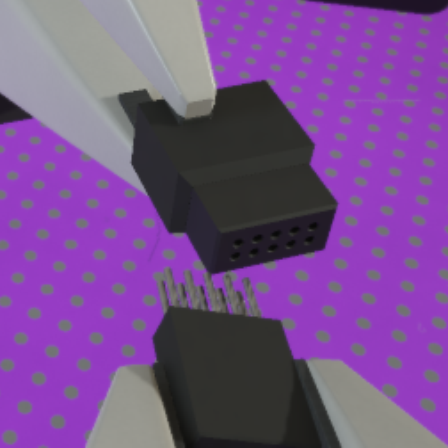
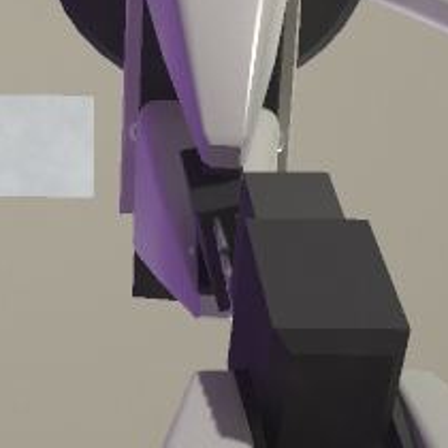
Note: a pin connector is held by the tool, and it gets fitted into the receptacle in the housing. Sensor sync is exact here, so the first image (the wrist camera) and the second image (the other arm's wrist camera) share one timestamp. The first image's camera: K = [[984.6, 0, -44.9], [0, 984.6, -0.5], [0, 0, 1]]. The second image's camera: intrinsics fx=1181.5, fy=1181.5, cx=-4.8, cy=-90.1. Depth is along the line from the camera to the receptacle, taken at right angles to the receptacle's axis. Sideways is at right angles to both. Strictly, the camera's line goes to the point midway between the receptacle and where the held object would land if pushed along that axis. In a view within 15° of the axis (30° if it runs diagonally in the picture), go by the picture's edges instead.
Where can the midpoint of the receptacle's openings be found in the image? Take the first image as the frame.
(274, 241)

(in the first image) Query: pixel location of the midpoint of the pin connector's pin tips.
(203, 281)

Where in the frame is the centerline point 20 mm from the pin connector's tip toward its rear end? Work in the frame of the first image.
(244, 434)

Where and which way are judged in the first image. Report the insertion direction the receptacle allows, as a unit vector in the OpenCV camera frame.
[-0.24, -0.57, 0.79]

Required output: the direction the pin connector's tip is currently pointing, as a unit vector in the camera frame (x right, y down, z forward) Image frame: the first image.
[-0.02, -0.58, 0.81]

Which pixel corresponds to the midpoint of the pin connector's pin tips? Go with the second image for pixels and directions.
(245, 289)

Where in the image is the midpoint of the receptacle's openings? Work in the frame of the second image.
(276, 230)

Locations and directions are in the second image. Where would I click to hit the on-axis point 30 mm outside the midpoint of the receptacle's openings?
(229, 67)

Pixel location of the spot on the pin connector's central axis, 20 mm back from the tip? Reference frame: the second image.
(215, 201)

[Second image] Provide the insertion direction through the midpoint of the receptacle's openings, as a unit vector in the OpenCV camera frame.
[-0.01, 0.45, -0.89]

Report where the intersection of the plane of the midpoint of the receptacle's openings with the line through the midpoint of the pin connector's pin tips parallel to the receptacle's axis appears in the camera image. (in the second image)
(248, 302)

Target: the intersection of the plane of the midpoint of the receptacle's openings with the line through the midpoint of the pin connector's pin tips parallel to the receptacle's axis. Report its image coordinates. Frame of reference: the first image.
(196, 268)

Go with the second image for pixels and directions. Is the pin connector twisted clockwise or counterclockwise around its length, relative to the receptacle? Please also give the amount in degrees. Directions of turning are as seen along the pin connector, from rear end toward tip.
Clockwise, 13.7°

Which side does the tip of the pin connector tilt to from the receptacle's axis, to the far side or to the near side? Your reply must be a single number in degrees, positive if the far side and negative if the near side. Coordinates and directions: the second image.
-12.3

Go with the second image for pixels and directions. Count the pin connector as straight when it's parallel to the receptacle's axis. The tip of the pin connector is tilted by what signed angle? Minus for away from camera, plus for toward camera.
+12.3°

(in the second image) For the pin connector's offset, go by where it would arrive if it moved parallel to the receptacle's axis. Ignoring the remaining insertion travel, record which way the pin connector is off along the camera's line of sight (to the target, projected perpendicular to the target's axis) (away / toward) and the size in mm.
Away, 9.3 mm

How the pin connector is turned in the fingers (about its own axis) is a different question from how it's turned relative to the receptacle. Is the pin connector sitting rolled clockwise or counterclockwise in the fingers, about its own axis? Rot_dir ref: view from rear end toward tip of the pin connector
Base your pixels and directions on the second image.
Clockwise

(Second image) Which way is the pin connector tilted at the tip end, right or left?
Right

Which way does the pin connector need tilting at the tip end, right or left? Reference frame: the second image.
Left

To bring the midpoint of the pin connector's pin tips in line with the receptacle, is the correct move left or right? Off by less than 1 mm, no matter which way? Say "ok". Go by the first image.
Right

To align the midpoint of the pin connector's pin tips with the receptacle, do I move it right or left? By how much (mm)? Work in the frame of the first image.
Right, 10.1 mm

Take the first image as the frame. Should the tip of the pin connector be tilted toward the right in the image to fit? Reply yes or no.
no

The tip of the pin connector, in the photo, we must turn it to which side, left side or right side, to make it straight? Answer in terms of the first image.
left
